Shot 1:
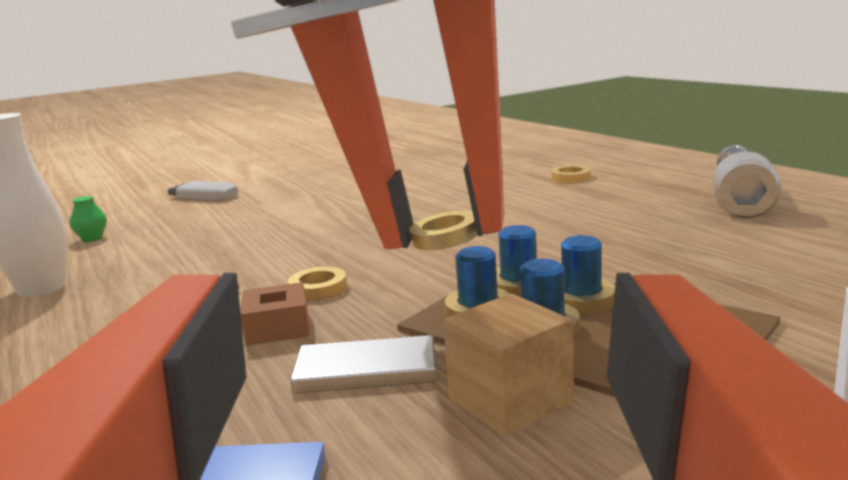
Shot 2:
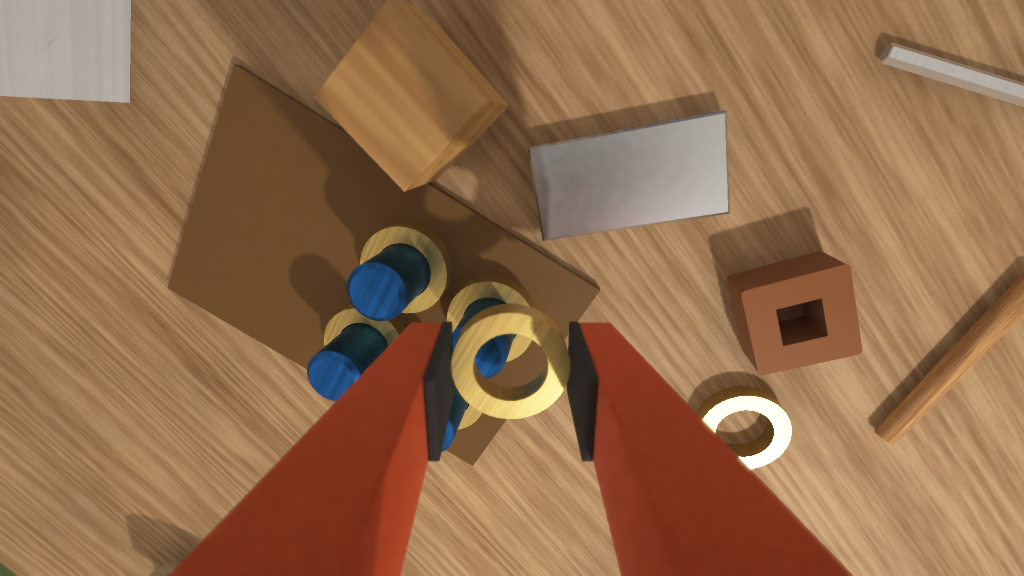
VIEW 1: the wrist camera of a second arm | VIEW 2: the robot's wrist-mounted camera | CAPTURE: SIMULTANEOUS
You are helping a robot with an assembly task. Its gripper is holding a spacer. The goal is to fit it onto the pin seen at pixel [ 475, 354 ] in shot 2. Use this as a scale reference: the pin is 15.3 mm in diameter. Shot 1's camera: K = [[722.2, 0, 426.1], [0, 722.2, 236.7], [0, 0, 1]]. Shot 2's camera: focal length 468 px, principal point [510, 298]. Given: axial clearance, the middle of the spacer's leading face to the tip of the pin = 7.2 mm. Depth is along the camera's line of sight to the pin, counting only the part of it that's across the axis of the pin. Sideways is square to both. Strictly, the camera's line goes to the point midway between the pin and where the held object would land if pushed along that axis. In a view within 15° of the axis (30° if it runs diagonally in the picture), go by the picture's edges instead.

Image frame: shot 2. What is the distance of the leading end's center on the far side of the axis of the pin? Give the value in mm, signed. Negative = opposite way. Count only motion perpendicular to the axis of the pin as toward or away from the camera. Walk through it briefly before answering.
Shot 2: leading end at [510, 355], pin at [475, 354]
Shot 1: leading end at [446, 237], pin at [475, 251]
Let g be the gap along the axis, d the offset away from shot 2's camera, and s the offset to the right in shot 2
s ≈ 7.8 mm
In shot 2 it looks -3.1 mm out along the axis: 0.5 g + 0.87 d - 0.06 s = -3.1
In shot 1 it looks 5.8 mm out along the axis: 0.94 g + 0.31 d + 0.15 s = 5.8
Solving: g = 7.3 mm, d = -7.2 mm
Final answer: -7.2
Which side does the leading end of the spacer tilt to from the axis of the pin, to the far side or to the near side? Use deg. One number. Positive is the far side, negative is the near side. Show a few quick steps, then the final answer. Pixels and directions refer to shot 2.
Leading end at [510, 355]
10 mm back along its center line: [510, 377]
If it were straight, that would be at [503, 377]
The difference has a component of 2.5 px to the near side
At about 4.23 px/mm, that's 2.5 / 4.23 = 0.6 mm
Its back end leans asin(0.6 / 10) = 3° that way, so its leading end points to the far side
Final answer: 3
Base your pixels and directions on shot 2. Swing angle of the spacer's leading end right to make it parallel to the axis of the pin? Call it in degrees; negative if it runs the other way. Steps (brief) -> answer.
Leading end at [510, 355]
10 mm back along its center line: [510, 377]
If it were straight, that would be at [503, 377]
The difference has a component of 6.4 px right
At about 4.86 px/mm, that's 6.4 / 4.86 = 1.3 mm
Its back end leans asin(1.3 / 10) = 7° that way, so its leading end points left
Final answer: 7
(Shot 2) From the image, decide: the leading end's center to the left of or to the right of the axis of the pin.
right
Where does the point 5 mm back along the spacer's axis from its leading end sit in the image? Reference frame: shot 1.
[443, 224]
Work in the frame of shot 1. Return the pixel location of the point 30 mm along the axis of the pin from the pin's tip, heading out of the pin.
[470, 173]
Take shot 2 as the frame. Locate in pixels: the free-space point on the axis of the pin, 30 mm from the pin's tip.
[441, 427]
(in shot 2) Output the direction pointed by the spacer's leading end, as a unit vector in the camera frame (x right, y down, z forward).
[0.00, -0.33, 0.94]
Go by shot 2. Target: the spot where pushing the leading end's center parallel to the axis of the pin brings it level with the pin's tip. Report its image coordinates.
[515, 342]
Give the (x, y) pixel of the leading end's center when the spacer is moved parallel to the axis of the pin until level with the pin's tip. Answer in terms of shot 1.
[447, 255]
